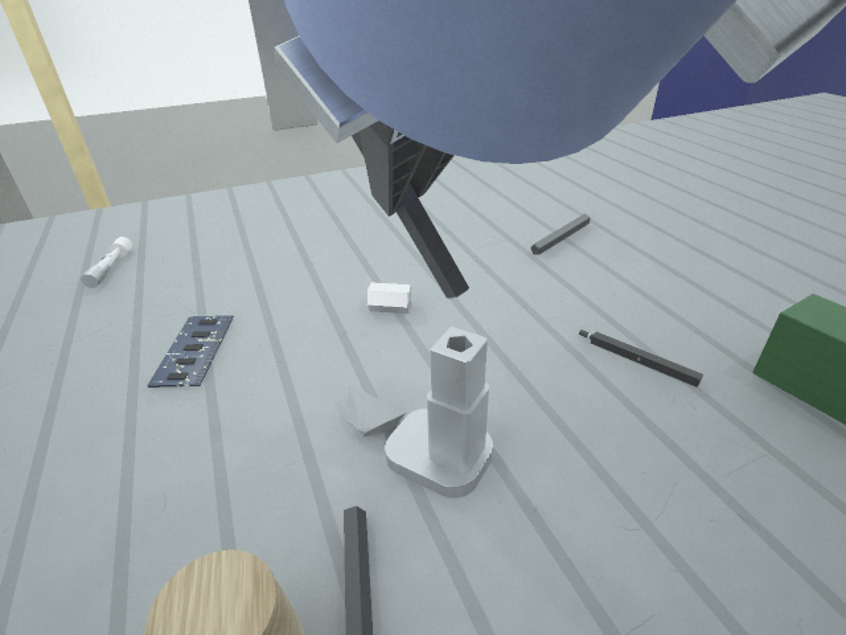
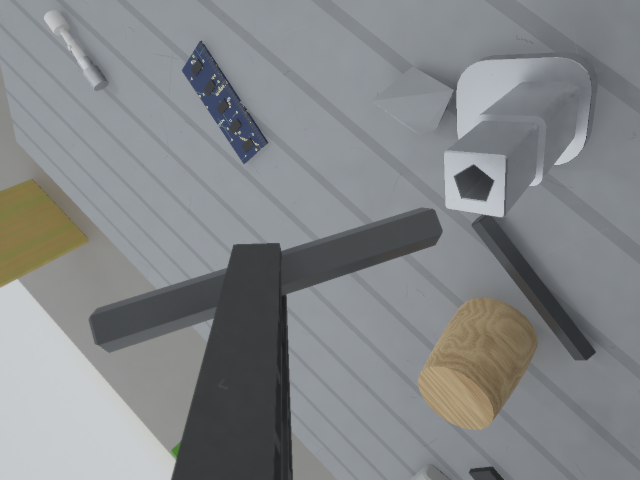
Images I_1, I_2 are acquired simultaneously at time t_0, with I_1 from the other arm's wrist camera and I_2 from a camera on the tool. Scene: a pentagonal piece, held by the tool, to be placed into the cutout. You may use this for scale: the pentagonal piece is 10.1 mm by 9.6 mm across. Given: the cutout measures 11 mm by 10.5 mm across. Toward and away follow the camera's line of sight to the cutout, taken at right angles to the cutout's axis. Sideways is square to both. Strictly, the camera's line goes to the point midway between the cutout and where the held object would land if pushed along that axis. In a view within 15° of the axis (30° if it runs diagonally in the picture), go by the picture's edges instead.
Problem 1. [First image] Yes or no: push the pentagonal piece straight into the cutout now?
No. Swing the pentagonal piece's rear end 30 degrees to the right and 17 degrees toward the viewer, pivoting on its leading end. Roll it 17 degrees anticlockwise, as seen from its rear end. Then guide it straight in.
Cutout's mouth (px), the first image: [459, 343]
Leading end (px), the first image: [459, 293]
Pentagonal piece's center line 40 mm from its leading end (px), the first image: [405, 200]
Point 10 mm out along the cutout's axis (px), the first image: [459, 323]
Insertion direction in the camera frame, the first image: [0.03, 0.81, 0.59]
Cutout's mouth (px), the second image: [473, 184]
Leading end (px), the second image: [433, 223]
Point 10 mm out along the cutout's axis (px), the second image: [458, 199]
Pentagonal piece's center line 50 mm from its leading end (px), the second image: [235, 287]
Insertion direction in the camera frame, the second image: [0.61, -0.48, 0.64]
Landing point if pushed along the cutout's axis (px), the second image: [472, 184]
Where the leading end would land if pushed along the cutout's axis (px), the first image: [458, 343]
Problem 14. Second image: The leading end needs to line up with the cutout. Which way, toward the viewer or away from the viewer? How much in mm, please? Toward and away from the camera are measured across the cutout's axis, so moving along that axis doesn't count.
Toward, 0.2 mm
